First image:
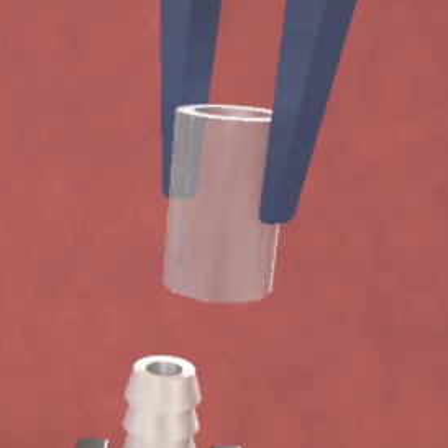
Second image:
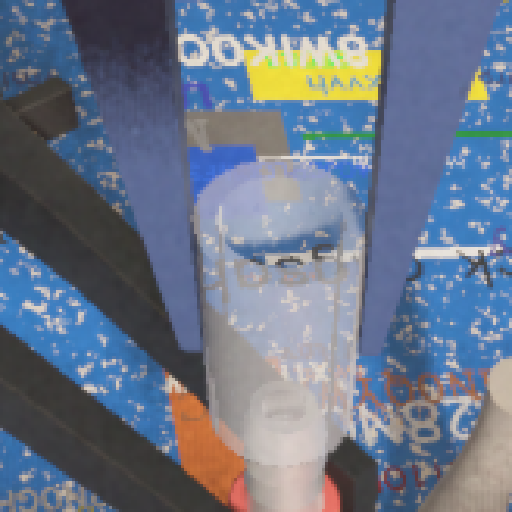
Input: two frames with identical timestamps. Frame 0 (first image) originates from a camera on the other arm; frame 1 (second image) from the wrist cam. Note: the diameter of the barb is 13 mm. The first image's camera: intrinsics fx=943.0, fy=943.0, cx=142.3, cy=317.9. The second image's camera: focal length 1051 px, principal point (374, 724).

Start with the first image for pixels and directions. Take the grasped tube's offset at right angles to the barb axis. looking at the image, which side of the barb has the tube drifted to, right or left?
right
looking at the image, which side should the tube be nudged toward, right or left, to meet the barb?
left
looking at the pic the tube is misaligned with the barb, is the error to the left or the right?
to the right
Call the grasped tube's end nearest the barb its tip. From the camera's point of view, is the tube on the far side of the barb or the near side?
The far side
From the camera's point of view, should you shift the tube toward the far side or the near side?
The near side
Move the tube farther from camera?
No
